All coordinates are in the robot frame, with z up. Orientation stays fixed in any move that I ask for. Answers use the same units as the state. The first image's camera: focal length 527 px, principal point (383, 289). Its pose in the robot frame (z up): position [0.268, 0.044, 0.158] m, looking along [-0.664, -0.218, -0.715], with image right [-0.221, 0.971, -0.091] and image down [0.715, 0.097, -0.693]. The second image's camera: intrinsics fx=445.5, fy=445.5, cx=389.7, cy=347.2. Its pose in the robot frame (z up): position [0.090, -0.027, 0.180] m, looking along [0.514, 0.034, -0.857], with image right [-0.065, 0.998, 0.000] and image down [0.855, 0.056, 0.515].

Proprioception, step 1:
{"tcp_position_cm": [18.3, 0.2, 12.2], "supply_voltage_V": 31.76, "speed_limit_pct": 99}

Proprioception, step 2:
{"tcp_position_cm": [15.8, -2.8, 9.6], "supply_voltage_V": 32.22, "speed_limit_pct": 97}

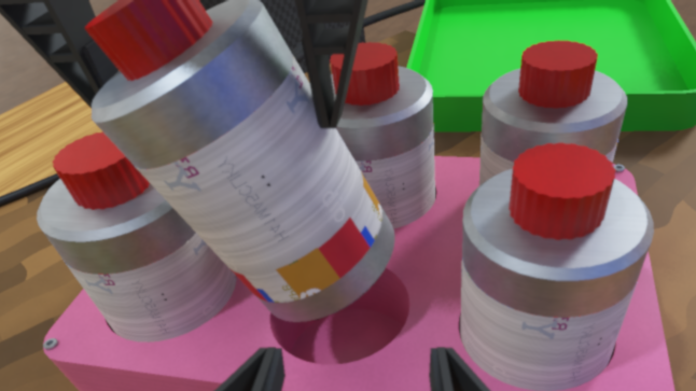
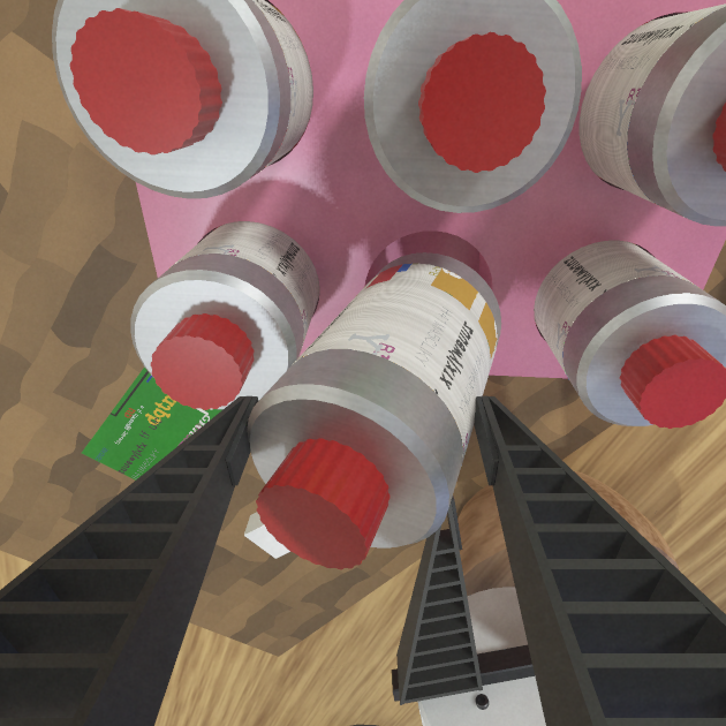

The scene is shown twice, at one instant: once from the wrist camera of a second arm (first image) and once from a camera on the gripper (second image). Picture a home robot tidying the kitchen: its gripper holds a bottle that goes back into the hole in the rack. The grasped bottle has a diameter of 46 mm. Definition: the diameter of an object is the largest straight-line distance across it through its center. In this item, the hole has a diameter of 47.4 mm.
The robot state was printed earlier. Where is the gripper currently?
[15.8, -2.8, 9.6]

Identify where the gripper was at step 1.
[18.3, 0.2, 12.2]

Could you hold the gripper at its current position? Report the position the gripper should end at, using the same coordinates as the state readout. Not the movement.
[15.8, -2.8, 9.6]
